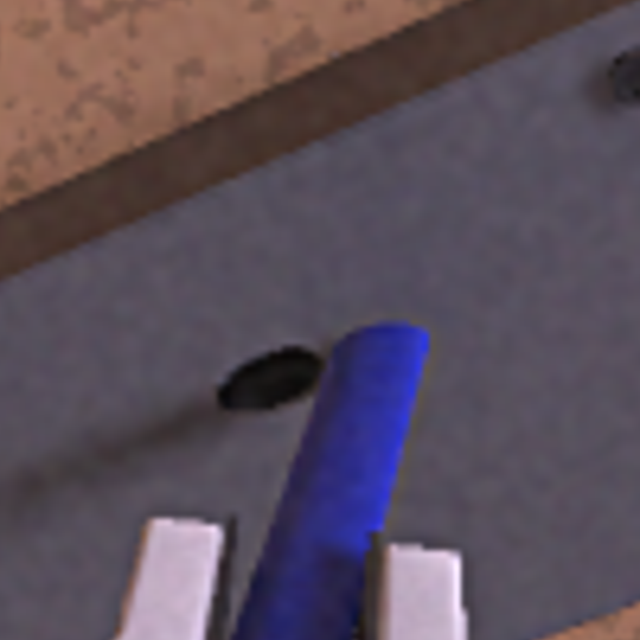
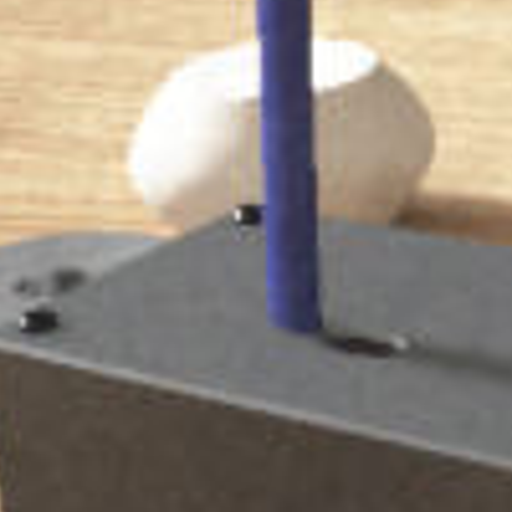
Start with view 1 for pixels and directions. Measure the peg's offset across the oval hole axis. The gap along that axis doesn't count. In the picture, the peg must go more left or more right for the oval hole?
More left

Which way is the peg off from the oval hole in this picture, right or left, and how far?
Right, 8.7 mm

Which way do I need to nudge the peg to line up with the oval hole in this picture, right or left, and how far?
Left, 8.7 mm

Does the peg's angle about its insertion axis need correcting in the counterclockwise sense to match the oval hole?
Yes.

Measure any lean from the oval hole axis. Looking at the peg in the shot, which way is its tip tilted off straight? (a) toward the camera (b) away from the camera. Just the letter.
a

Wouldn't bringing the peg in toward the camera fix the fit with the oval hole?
No

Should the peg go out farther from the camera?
Yes

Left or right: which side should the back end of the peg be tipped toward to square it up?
Right

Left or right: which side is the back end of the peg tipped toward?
Left

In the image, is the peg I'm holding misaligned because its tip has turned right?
Yes

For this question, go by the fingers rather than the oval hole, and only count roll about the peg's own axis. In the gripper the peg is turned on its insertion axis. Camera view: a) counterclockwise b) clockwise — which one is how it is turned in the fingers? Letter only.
a

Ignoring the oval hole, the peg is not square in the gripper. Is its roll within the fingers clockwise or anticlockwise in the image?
Anticlockwise
